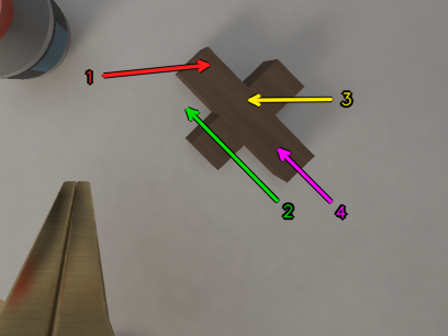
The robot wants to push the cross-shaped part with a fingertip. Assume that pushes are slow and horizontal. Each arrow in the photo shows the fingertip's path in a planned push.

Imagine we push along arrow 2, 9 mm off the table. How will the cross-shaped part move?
It slides, and turns clockwise by about 45° (seen from above).
